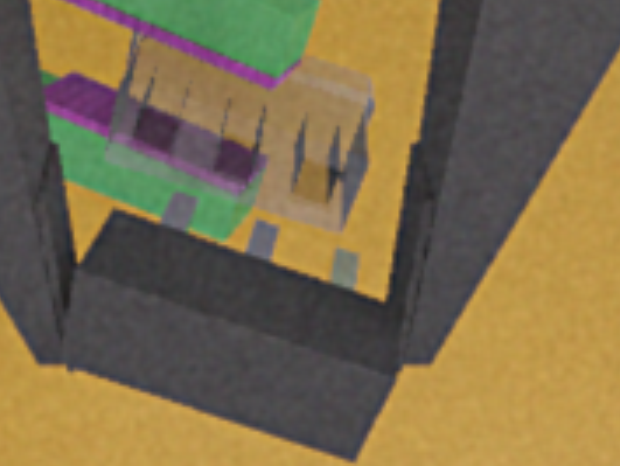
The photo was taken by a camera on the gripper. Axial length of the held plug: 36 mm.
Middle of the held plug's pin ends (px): (264, 233)
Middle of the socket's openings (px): (236, 159)
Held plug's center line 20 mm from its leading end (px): (243, 303)
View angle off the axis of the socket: 23.1°
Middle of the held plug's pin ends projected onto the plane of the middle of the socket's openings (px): (266, 215)
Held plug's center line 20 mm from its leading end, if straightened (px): (256, 307)
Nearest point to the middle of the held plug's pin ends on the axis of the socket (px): (233, 177)
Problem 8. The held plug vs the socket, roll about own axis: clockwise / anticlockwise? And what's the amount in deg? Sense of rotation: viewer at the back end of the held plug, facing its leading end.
0.3° anticlockwise
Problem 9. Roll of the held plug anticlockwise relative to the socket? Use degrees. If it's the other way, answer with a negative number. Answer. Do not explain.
+0.3
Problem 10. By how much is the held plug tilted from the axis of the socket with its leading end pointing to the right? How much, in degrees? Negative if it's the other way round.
+5.1
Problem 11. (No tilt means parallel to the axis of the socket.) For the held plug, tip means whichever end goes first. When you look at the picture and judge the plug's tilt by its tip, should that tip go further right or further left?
The tip should go further left.
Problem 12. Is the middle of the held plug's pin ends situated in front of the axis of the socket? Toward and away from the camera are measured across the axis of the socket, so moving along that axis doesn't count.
No
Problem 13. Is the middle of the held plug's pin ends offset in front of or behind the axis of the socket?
Behind
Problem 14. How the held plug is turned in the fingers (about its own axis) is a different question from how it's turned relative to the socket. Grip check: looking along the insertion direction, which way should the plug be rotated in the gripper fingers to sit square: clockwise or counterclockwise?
Counterclockwise
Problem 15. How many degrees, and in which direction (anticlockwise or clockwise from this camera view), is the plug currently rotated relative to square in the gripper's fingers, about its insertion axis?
16.4°, clockwise
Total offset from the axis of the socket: 0.9 cm
